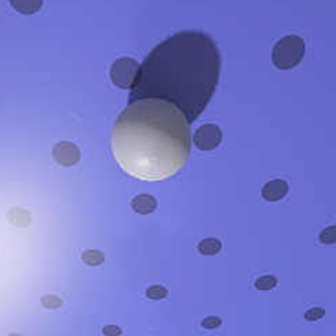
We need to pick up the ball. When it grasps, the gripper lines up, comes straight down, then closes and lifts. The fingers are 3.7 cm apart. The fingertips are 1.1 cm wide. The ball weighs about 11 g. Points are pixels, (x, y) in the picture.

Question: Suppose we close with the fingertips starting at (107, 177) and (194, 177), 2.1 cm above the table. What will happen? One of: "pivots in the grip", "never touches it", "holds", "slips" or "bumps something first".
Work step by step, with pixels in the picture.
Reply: Way in: clear.
The fingers overlap it by 0.9 cm from their tips.
They meet a corner or a slope.
That's too steep for friction to hold.
Answer: slips
